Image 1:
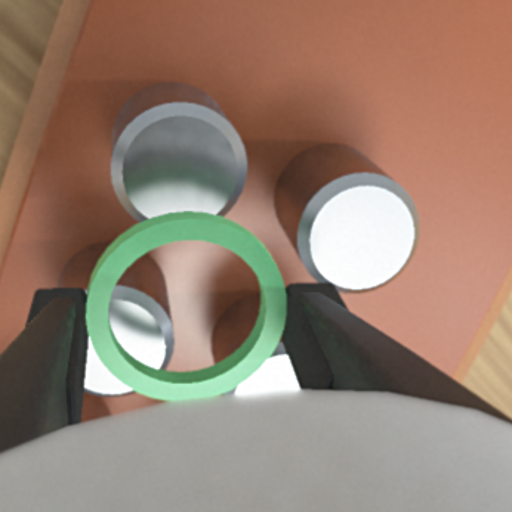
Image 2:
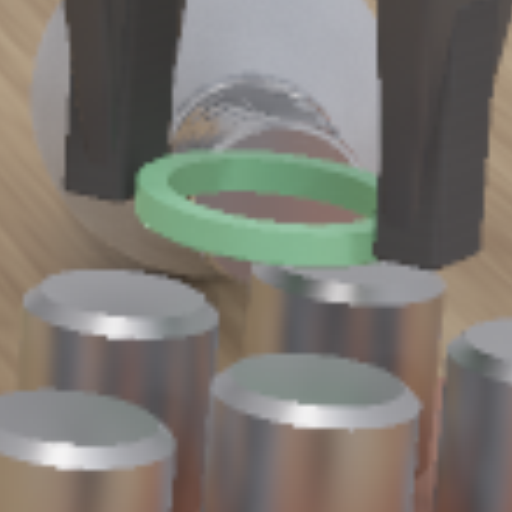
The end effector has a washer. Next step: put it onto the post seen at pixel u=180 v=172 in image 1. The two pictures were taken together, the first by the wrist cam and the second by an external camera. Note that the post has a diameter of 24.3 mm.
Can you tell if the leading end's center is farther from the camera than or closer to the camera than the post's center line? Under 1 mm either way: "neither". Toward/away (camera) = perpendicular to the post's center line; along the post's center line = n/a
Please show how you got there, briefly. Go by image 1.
Image 1: leading end at (184, 304), post at (180, 172)
Image 2: leading end at (273, 224), post at (349, 261)
Let g be the gap along the axis, d the offset away from image 1's camera, and s the offset to the right in image 1
s ≈ -4.4 mm
In image 1 it looks 22.1 mm out along the axis: 0.27 g + 0.96 d + 0.06 s = 22.1
In image 2 it looks 3.7 mm out along the axis: 0.96 g - 0.27 d - 0.07 s = 3.7
Solving: g = 9.3 mm, d = 20.7 mm
So: Farther
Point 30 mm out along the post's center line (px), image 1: (196, 227)
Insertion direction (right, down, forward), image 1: [-0.04, -0.39, 0.92]
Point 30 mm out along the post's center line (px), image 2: (368, 36)
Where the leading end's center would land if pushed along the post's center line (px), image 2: (268, 295)
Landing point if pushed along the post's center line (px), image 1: (180, 283)
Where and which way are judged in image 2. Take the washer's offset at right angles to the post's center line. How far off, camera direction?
18.8 mm too close to the camera.
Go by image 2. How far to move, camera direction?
18.8 mm away from the camera.
